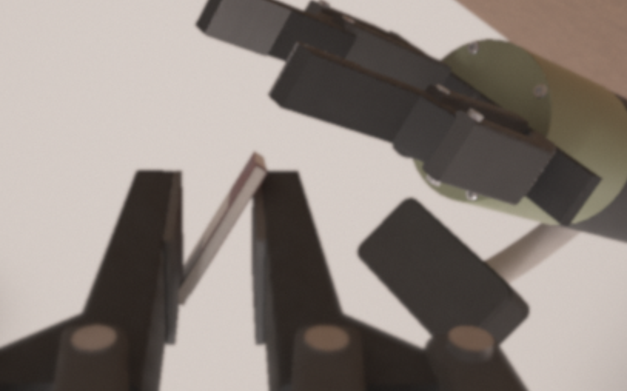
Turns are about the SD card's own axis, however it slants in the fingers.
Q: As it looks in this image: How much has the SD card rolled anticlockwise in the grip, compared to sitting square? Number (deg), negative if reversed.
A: -32

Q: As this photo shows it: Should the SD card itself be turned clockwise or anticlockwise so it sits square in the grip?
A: Anticlockwise

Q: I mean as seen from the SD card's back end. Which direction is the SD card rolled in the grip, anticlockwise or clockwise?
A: Clockwise
